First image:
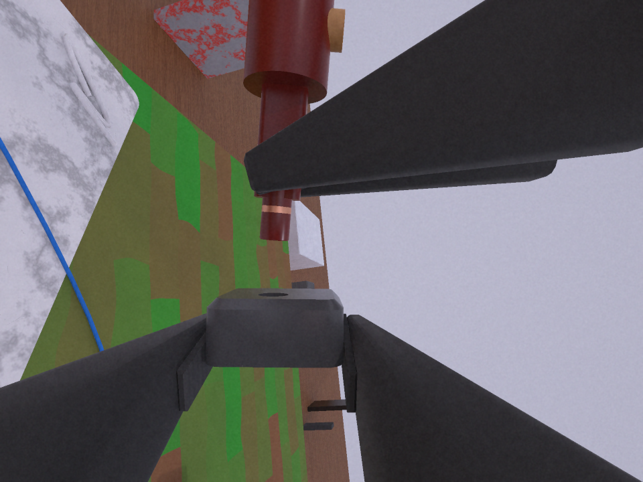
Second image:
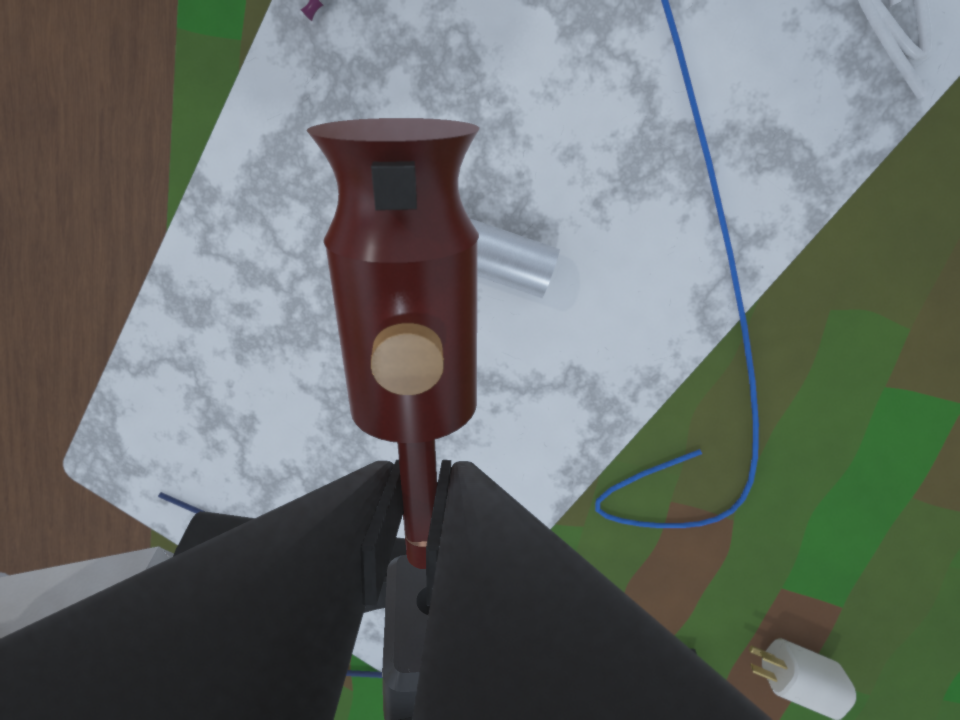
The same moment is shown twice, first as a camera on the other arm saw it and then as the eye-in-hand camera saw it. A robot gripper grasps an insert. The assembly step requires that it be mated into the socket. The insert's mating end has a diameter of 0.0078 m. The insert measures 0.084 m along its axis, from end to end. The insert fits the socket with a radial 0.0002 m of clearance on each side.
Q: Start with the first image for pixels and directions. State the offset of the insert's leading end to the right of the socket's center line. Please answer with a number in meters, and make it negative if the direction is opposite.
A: 0.0000
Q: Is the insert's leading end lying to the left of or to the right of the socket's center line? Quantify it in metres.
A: 0.0000 m
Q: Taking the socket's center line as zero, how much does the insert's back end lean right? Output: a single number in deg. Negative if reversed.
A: 3.4
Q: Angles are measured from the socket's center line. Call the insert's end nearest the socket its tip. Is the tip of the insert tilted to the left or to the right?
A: The tip is tilted to the left.
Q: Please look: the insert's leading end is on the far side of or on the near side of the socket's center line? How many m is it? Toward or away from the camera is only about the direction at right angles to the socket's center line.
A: 0.0024 m to the near side
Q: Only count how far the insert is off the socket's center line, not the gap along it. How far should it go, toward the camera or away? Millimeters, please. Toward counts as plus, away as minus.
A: -2.4 mm
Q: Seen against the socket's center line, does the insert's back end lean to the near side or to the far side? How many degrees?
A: 4.4° to the near side
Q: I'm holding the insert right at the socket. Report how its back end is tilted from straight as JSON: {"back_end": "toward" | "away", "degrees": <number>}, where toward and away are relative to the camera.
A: {"back_end": "toward", "degrees": 4.4}
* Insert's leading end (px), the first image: [274, 239]
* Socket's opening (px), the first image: [273, 294]
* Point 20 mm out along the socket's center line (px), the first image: [274, 221]
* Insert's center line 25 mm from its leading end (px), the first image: [281, 145]
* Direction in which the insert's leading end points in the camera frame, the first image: [-0.08, 1.00, 0.04]
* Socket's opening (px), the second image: [434, 600]
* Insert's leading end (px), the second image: [425, 554]
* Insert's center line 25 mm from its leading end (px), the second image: [418, 465]
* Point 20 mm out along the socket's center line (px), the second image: [437, 534]
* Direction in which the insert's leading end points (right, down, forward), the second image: [-0.01, 0.86, 0.51]
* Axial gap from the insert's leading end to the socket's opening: 0.0148 m
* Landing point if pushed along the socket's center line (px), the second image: [424, 602]
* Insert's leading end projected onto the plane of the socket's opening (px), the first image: [273, 295]
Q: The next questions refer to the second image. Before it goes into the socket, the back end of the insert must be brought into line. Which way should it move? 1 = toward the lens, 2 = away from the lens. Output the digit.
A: 2
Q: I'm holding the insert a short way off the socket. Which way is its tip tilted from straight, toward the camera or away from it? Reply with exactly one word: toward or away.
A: away
